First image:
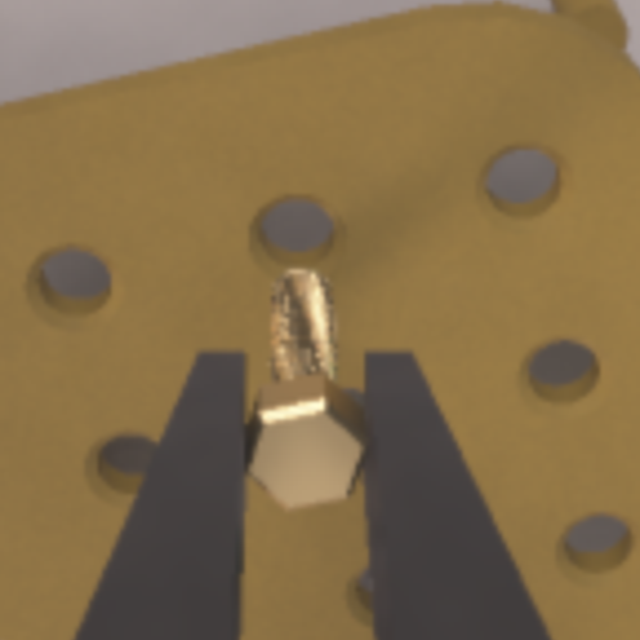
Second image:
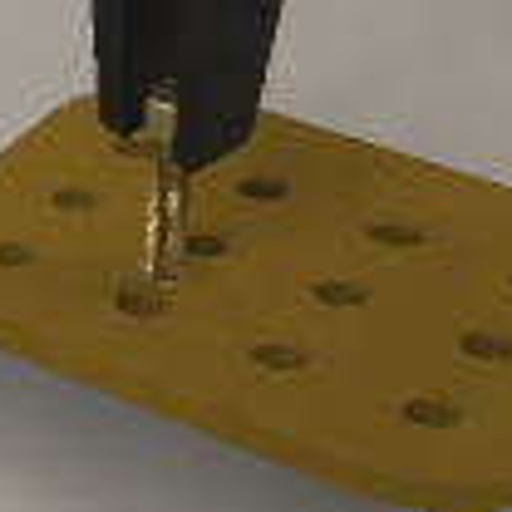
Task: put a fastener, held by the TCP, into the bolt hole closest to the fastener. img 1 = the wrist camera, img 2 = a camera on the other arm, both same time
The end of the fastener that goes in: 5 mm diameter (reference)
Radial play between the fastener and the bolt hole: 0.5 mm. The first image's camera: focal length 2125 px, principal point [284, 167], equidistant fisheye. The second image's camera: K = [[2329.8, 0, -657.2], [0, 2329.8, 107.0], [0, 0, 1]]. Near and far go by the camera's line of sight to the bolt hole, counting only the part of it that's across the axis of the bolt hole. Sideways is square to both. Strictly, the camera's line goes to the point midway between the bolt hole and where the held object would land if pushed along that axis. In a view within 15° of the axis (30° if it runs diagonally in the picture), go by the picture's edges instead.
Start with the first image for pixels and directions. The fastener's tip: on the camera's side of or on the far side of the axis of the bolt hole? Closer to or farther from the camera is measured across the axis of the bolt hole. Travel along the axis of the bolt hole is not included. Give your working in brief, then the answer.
The first image: tip at [302, 295], bolt hole at [297, 239]
The second image: tip at [161, 276], bolt hole at [139, 298]
Let g be the gap along the axis, d the offset away from the first image's camera, and s the offset to the right in the first image
s ≈ 0.3 mm
In the first image it looks 4.4 mm out along the axis: 0.4 g + 0.92 d = 4.4
In the second image it looks 3.2 mm out along the axis: 0.83 g + 0.45 d + 0.33 s = 3.2
Solving: g = 1.5 mm, d = 4.1 mm
So: far side

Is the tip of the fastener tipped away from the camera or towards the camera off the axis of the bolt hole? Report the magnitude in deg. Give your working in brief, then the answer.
If it were straight, the fastener would be seen about 25° from end-on
It's seen about 24° from end-on
Its back end leans 25 - 24 = 1° towards the camera, so its tip points away from the camera
So: 1° away
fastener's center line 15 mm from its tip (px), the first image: [304, 378]
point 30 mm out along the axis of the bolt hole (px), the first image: [300, 419]
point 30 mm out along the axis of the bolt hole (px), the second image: [165, 96]
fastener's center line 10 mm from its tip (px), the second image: [168, 211]
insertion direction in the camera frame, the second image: [0.07, 0.86, 0.50]
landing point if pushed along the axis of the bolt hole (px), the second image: [159, 285]
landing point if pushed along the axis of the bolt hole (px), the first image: [302, 287]
